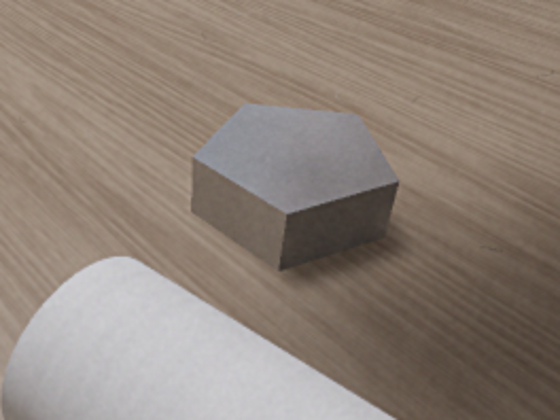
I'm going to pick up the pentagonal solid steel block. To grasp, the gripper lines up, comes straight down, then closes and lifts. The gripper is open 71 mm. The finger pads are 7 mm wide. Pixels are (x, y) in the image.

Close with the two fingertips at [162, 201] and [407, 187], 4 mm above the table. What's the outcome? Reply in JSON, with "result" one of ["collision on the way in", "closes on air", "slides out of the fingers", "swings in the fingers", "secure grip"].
{"result": "secure grip"}
